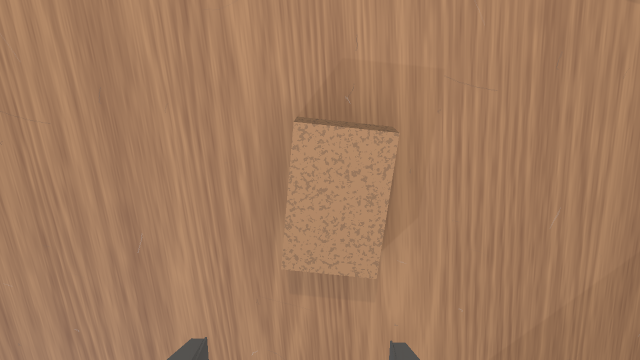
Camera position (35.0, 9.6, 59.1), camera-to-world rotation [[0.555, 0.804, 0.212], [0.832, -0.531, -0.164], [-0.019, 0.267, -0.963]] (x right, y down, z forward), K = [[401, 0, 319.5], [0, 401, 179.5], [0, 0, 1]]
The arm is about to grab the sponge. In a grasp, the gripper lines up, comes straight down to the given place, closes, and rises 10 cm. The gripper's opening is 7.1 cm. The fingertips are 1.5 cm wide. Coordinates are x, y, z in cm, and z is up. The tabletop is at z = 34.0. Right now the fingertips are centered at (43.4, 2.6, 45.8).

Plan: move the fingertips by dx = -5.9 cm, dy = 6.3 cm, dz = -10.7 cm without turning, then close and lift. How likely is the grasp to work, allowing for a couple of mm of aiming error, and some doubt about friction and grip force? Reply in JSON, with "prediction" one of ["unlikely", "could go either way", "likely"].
{"prediction": "could go either way"}

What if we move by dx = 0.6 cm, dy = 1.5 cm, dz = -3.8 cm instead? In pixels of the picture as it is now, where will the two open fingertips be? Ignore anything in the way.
(263, 293) and (410, 296)

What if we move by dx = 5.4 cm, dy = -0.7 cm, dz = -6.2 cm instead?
(287, 352) and (411, 355)
